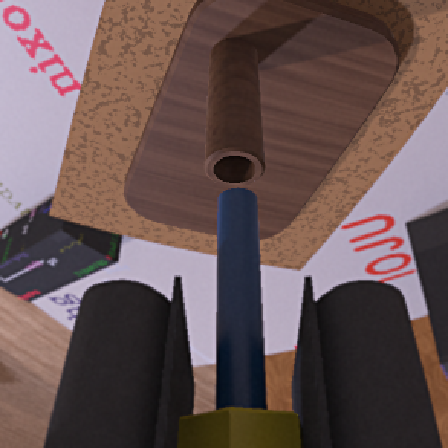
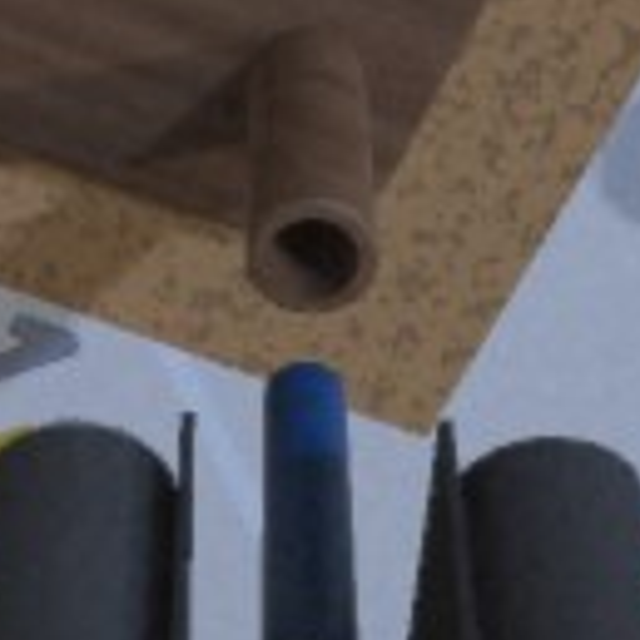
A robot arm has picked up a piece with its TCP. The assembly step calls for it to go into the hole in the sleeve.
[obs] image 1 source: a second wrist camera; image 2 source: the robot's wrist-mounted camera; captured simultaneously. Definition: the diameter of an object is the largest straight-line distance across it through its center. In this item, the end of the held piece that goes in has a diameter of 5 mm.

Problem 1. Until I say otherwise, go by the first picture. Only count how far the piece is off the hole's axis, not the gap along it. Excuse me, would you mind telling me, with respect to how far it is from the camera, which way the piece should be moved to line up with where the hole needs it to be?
Farther from the camera
